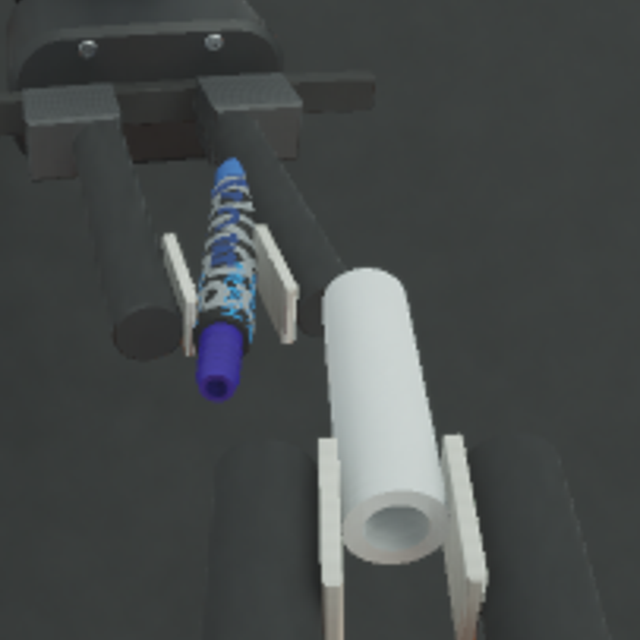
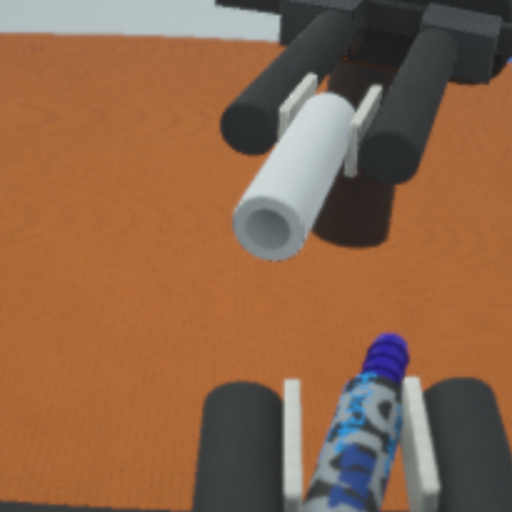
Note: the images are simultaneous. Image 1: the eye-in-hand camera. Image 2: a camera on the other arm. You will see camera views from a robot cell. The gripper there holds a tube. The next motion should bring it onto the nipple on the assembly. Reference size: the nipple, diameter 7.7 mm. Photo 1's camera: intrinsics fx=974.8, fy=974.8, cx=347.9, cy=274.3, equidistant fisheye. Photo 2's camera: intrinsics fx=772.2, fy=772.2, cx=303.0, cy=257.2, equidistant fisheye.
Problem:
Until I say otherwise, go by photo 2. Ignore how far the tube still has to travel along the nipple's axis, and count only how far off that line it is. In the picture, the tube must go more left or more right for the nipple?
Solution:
More right

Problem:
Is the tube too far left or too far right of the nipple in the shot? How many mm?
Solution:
Left, 27.7 mm

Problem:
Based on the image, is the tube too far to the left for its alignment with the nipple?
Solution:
Yes

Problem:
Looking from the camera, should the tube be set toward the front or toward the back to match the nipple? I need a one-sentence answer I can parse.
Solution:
It should be set toward the back.
